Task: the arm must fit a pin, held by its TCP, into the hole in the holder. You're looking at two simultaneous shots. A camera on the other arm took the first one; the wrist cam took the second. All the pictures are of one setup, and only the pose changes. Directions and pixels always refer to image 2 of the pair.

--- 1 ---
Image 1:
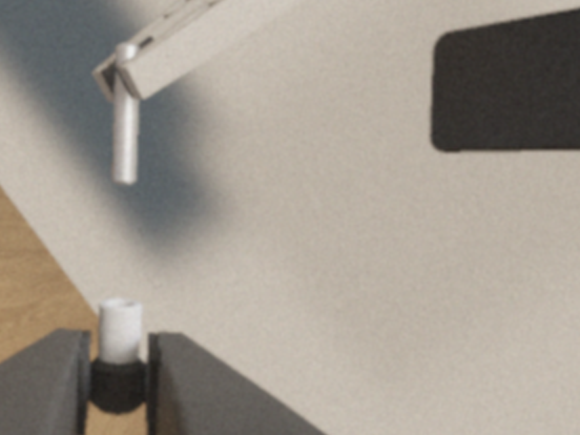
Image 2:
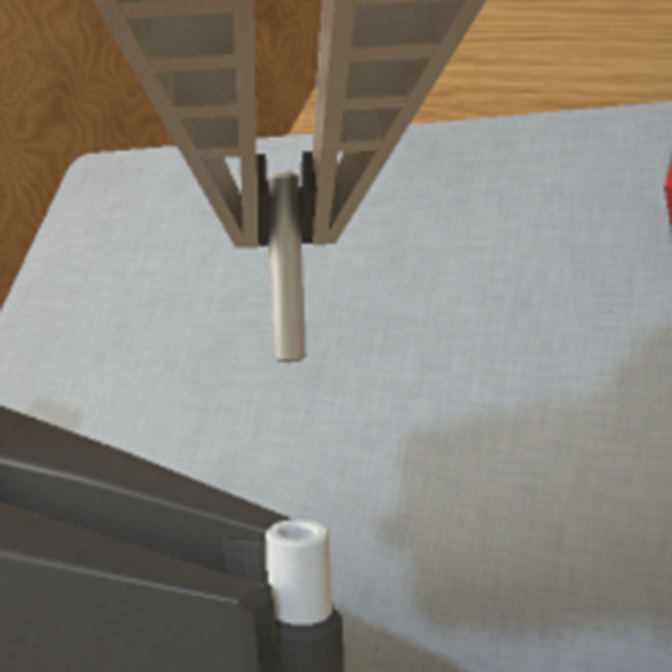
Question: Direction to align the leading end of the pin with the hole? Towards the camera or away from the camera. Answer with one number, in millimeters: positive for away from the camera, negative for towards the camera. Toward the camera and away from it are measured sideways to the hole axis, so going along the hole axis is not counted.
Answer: 0.0

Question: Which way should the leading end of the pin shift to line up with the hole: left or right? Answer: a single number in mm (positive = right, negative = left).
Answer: 0.0

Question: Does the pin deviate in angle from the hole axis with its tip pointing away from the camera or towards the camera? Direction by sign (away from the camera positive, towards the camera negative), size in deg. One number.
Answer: 0
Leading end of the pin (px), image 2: (290, 360)
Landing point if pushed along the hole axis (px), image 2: (297, 531)
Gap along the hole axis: 25.9 mm

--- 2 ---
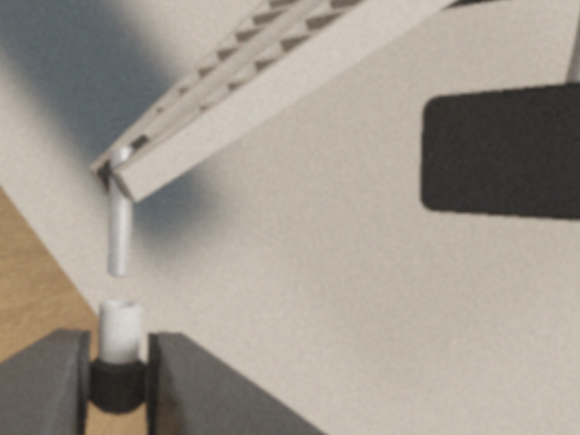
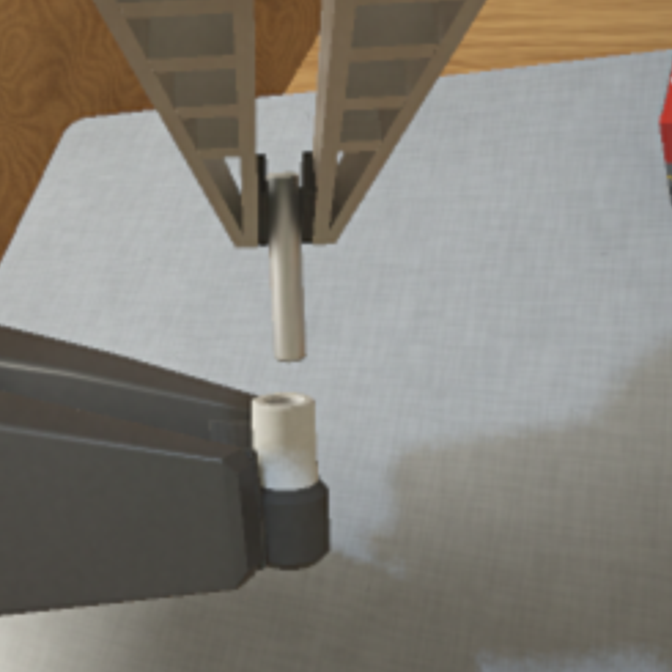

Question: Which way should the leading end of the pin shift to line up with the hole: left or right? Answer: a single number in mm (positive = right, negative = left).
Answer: -1.3

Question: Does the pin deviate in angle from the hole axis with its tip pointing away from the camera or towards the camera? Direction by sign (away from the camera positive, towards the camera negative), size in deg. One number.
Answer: 0
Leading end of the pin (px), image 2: (290, 360)
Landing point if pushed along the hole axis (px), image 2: (292, 399)
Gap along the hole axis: 5.8 mm

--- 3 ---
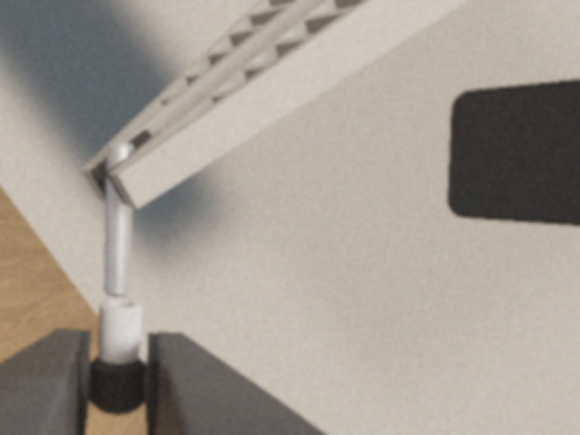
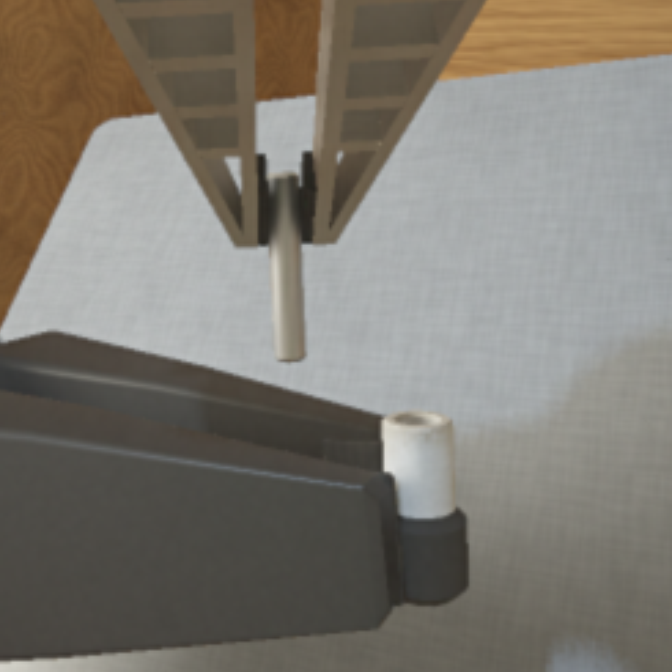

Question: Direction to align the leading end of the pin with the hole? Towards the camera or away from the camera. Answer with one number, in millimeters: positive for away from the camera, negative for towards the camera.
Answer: -8.2

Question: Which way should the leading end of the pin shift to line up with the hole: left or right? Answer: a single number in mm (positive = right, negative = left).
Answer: 17.4

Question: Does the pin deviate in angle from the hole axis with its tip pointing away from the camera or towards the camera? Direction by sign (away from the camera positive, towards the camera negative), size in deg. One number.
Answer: 0
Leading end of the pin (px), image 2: (290, 360)
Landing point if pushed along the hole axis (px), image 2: (292, 404)
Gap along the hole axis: 6.6 mm

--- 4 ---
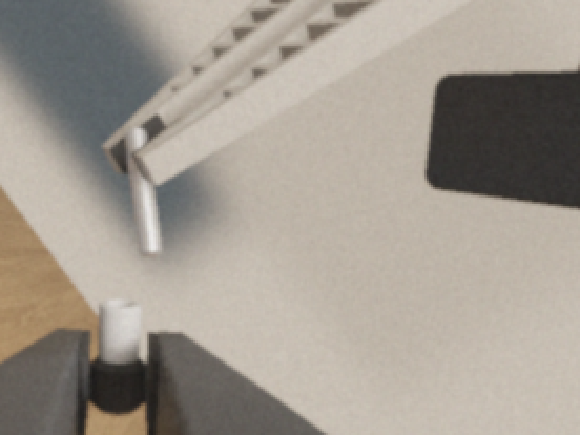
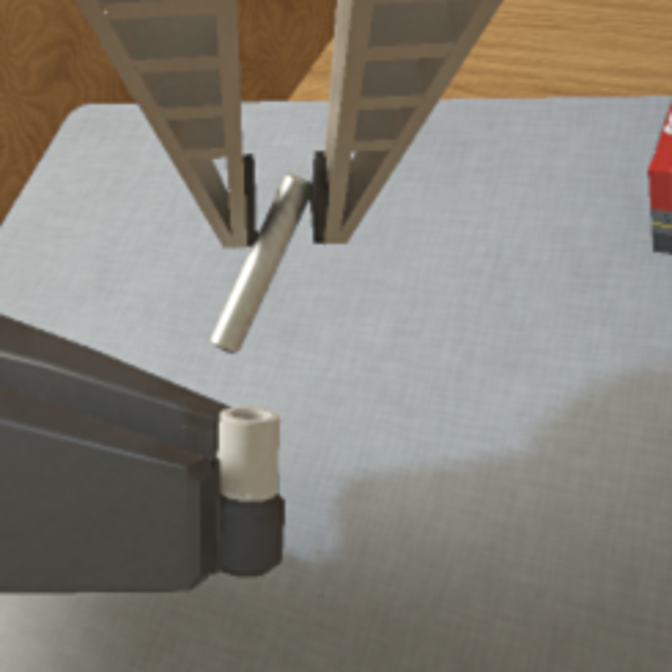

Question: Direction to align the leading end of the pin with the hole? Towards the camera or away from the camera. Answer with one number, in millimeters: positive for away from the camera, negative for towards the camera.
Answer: 4.5

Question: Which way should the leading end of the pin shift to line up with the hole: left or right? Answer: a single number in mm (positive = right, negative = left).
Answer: 4.6

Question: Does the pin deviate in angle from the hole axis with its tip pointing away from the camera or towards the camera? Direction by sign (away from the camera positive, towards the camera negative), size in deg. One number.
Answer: 2
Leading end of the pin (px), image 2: (223, 347)
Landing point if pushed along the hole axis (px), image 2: (219, 420)
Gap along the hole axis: 11.0 mm

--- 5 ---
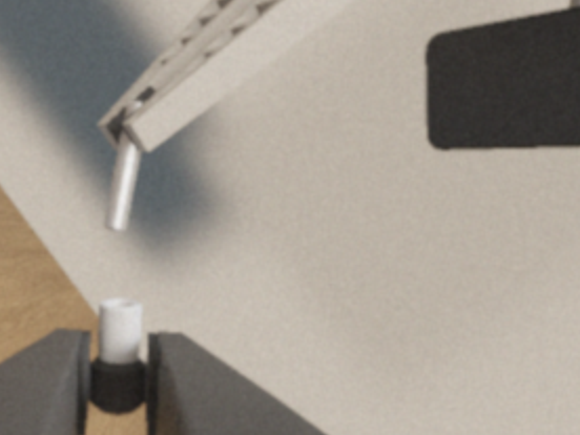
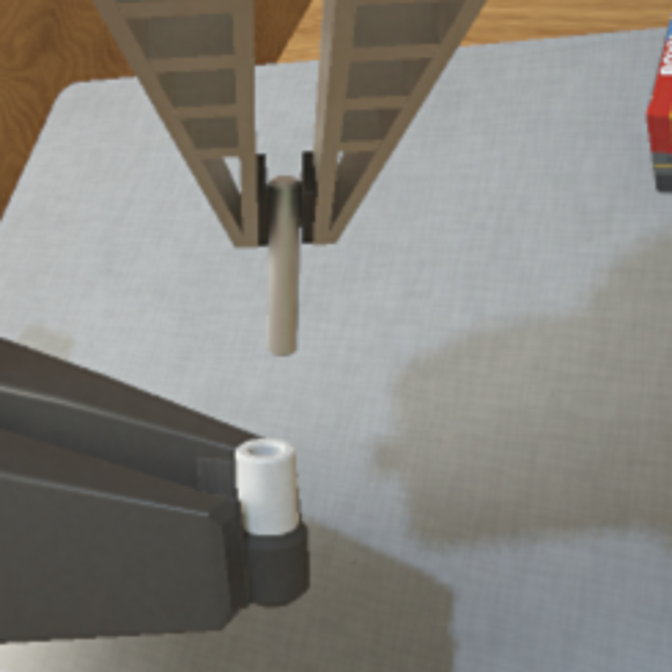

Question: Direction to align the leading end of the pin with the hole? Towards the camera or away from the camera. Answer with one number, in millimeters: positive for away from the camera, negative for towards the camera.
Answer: -0.4

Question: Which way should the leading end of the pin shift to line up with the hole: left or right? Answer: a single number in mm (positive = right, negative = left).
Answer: -3.1

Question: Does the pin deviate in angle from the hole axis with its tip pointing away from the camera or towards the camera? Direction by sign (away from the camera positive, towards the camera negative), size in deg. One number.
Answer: 12
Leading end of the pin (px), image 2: (282, 351)
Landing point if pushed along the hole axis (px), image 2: (285, 447)
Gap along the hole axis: 15.5 mm

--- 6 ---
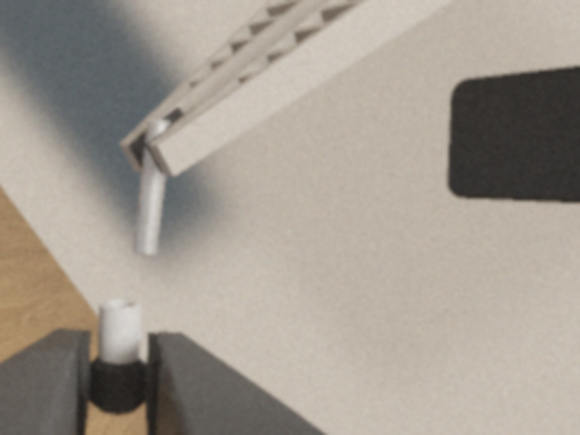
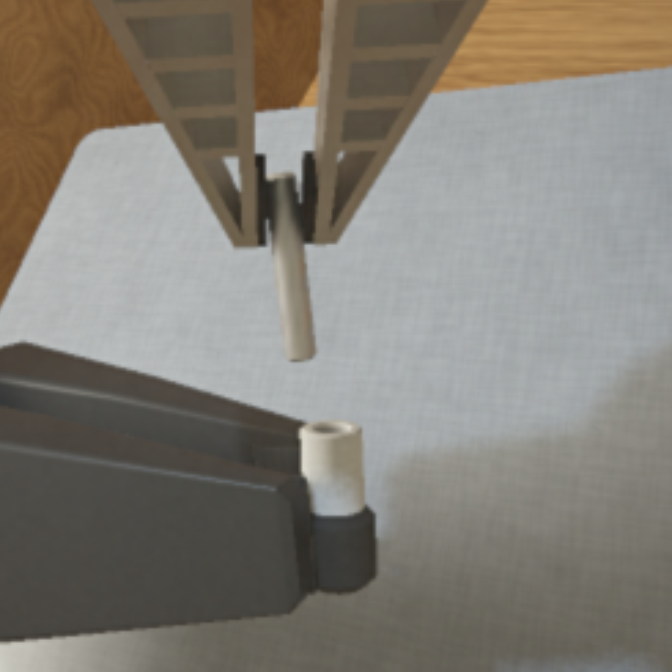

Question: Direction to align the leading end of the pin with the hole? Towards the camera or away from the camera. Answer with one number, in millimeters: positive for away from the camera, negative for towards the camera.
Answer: 3.3

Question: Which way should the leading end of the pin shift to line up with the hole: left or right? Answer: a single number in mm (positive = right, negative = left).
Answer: 4.1

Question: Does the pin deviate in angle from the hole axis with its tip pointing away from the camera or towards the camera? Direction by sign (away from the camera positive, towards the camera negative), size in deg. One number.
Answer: 3
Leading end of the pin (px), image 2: (301, 358)
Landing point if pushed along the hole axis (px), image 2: (304, 434)
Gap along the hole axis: 11.4 mm
